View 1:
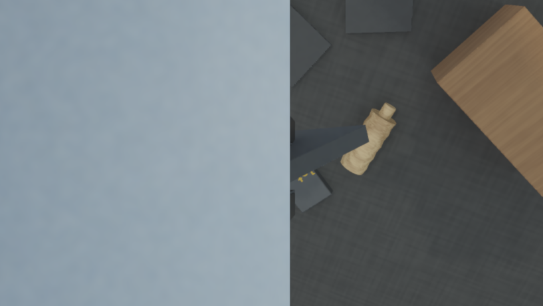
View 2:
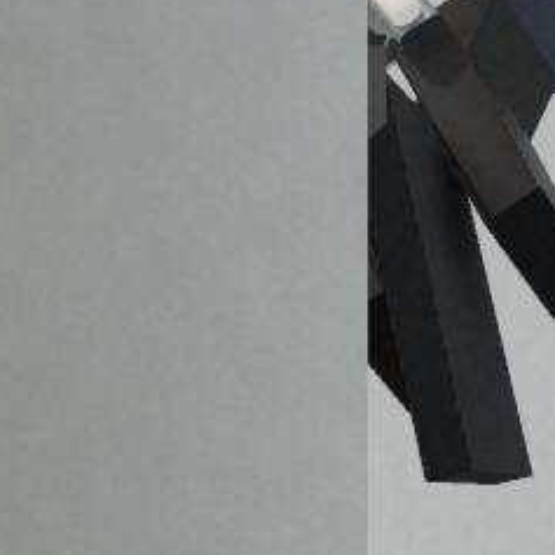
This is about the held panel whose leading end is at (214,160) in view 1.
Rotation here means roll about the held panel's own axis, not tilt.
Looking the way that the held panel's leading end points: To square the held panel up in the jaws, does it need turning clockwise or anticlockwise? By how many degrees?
Clockwise, 20°
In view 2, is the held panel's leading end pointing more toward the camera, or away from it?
Toward
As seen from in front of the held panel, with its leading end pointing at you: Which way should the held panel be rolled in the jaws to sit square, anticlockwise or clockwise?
Anticlockwise
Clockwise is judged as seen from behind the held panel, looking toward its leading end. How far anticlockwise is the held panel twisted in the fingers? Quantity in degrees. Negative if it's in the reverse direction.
20
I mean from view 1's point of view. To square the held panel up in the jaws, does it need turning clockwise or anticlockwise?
Clockwise
